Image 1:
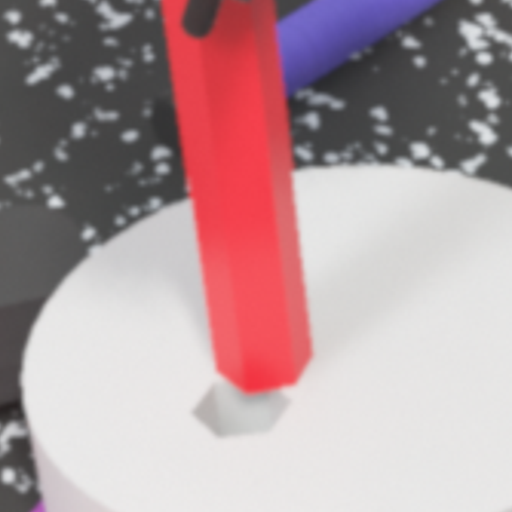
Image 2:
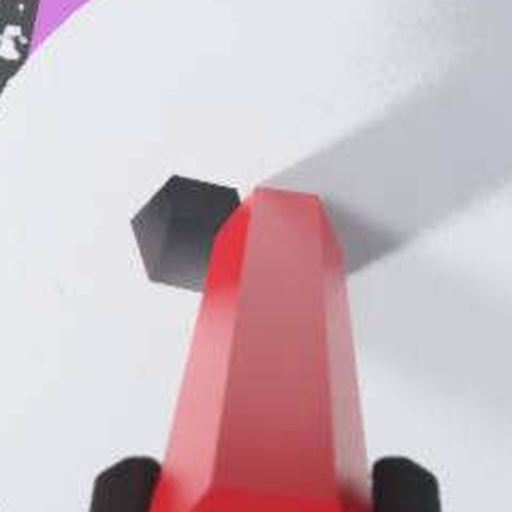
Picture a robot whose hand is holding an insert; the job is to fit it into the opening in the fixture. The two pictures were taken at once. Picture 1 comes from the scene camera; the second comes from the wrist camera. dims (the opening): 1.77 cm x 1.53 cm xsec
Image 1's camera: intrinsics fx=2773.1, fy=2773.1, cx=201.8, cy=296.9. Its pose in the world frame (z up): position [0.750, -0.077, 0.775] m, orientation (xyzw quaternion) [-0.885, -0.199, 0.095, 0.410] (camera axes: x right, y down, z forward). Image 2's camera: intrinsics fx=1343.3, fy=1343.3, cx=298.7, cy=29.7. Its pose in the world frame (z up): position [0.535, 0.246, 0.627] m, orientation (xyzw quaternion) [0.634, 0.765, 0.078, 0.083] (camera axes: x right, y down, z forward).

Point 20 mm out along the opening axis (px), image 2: (179, 277)
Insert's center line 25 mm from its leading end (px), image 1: (249, 247)
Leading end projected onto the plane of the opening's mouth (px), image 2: (279, 243)
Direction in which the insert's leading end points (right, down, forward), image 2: [0.00, -0.11, 0.99]
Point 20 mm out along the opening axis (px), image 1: (228, 314)
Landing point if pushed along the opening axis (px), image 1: (264, 364)
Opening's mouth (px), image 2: (192, 235)
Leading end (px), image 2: (279, 244)
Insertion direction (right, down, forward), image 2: [0.00, -0.11, 0.99]
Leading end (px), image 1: (264, 363)
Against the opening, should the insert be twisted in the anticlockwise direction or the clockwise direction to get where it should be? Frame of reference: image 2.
clockwise
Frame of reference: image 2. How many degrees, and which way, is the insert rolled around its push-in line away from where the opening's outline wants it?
6° counterclockwise.
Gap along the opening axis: 0.2 mm
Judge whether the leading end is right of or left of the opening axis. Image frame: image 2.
Right
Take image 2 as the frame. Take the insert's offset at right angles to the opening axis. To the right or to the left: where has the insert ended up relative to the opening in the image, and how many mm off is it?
To the right, 11.8 mm
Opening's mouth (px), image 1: (241, 407)
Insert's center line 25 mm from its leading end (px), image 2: (276, 300)
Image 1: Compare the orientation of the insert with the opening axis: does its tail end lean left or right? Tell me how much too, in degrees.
0°
